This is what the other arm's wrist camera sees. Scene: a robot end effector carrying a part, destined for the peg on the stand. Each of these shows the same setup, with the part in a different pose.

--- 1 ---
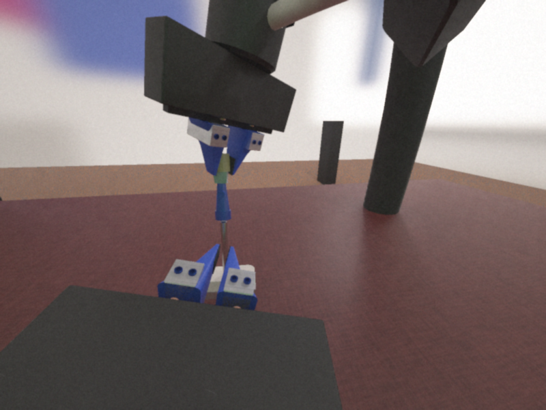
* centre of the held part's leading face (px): (223, 219)
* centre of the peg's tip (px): (223, 220)

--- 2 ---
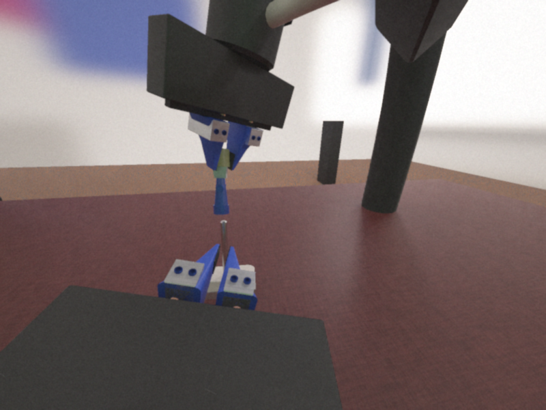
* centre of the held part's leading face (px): (221, 213)
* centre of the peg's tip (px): (223, 220)

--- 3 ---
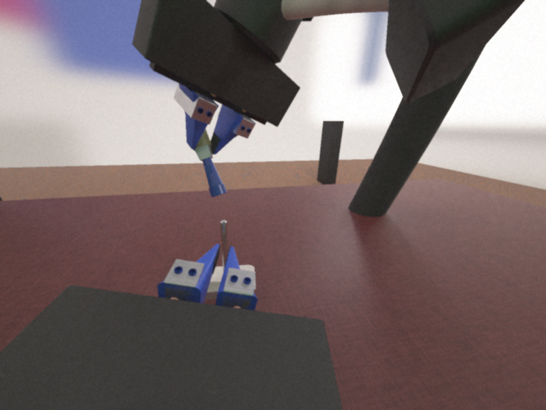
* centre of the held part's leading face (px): (219, 195)
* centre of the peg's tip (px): (223, 220)

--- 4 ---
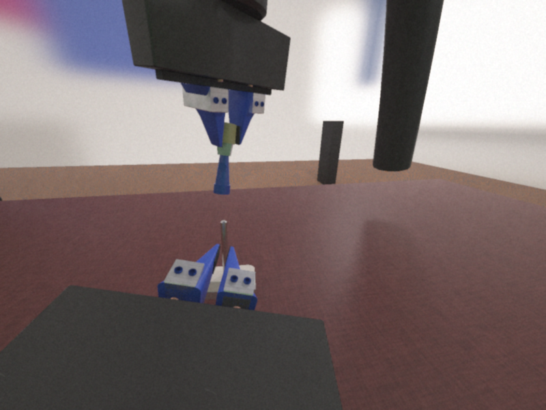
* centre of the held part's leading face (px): (221, 193)
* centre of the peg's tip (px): (223, 220)

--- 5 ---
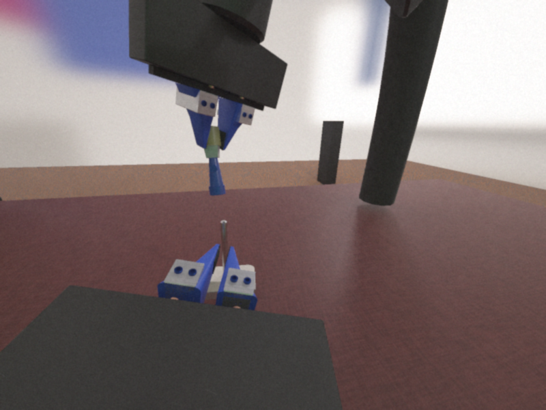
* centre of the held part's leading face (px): (217, 194)
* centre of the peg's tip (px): (223, 220)
